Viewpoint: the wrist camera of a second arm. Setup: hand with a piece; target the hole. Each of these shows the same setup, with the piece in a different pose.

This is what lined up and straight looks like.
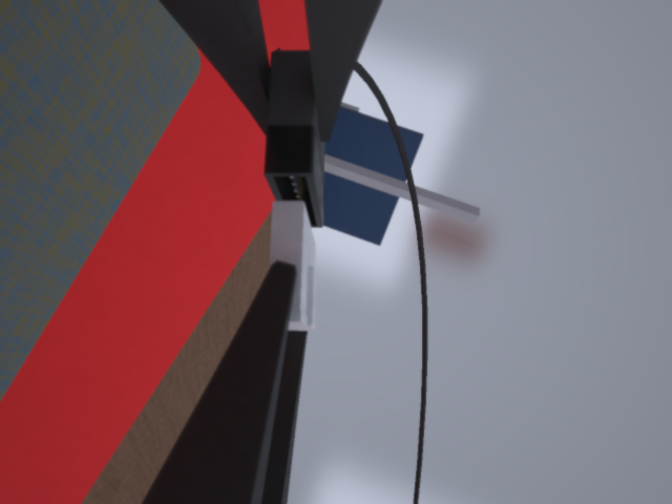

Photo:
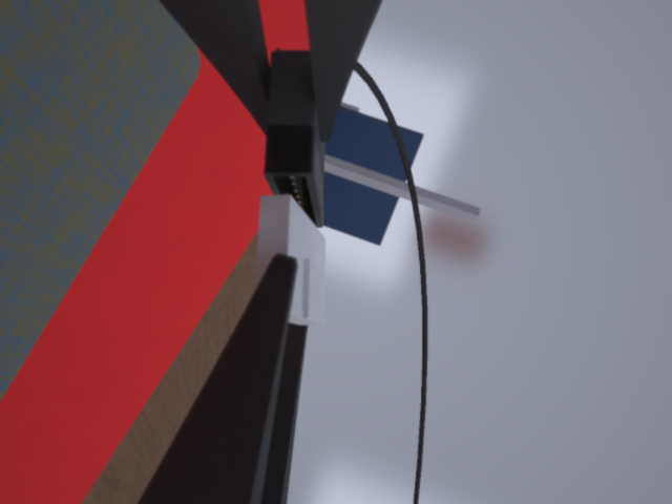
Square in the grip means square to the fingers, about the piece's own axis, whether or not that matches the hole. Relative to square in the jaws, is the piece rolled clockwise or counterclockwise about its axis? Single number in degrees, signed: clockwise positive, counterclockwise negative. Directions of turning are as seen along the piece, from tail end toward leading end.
-9.4
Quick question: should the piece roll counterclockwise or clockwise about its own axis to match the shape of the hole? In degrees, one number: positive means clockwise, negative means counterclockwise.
9.4
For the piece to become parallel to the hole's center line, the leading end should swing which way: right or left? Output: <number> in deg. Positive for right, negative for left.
0.0
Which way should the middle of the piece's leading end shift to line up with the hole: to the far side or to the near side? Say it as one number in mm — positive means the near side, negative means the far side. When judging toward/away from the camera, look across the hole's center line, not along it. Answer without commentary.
0.1
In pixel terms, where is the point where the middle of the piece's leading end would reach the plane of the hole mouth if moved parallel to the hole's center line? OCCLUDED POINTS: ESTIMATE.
(298, 205)
